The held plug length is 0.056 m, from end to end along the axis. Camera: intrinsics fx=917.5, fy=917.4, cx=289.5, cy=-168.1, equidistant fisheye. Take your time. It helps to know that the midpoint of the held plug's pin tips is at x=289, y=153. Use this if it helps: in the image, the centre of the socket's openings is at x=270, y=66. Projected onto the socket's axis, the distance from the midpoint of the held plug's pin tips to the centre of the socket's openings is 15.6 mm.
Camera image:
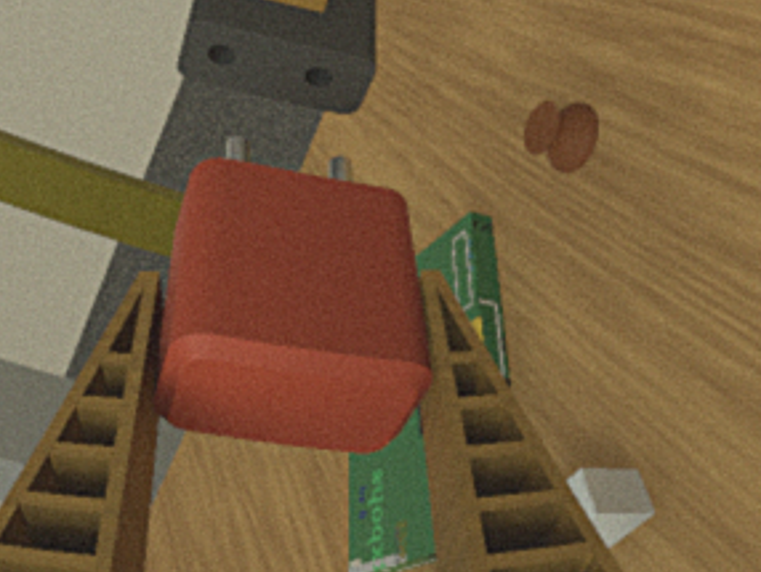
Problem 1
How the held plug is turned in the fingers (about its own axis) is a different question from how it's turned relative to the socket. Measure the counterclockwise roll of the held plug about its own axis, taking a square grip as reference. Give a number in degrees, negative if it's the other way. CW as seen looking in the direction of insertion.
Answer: -15
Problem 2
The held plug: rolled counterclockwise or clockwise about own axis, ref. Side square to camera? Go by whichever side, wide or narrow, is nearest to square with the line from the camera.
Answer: clockwise
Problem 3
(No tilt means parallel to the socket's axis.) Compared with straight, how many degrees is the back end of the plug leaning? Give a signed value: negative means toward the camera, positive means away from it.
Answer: -10°
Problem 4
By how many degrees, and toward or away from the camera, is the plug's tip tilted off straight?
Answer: 10 degrees, away from the camera.
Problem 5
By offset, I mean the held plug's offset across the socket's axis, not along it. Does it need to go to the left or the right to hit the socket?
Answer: left
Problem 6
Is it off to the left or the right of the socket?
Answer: right
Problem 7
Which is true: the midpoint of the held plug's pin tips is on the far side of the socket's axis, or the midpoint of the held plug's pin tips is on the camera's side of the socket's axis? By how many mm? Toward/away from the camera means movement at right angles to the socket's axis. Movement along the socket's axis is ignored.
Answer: far side, 6.4 mm
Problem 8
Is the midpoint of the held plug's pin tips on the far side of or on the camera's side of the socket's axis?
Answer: far side
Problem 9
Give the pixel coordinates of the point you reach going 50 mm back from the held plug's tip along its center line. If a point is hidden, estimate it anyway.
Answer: x=290, y=375
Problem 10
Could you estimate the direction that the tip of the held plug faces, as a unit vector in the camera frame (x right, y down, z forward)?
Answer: [0.00, -0.36, 0.93]
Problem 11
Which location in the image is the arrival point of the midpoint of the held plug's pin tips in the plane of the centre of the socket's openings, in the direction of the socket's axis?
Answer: x=296, y=92
